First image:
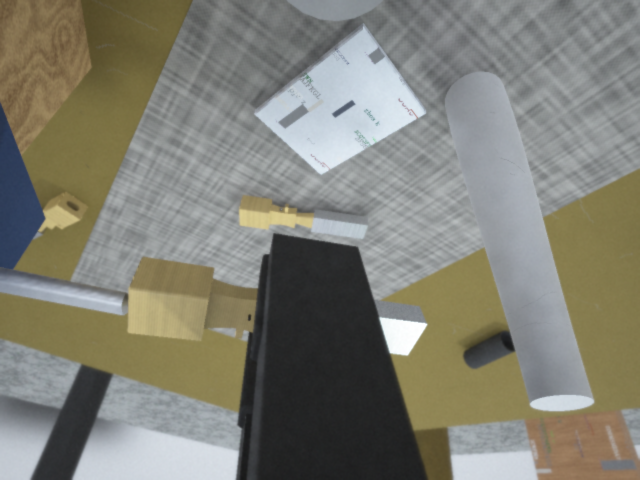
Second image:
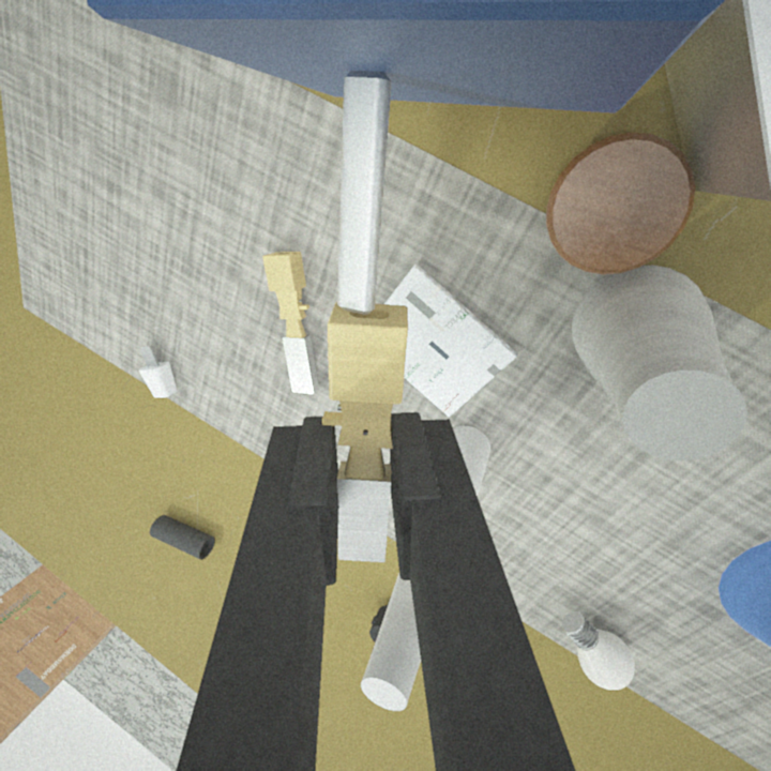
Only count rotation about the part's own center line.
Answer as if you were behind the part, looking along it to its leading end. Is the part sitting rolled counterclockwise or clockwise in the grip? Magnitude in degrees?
counterclockwise, 6.0°
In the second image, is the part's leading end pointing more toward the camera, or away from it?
toward
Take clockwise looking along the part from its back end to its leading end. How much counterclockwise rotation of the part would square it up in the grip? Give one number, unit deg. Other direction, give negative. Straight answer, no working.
-6.0
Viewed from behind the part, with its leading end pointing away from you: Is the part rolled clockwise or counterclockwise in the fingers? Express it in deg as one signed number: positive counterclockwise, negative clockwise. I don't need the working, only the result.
6.0
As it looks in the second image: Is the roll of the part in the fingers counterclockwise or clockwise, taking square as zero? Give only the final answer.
clockwise
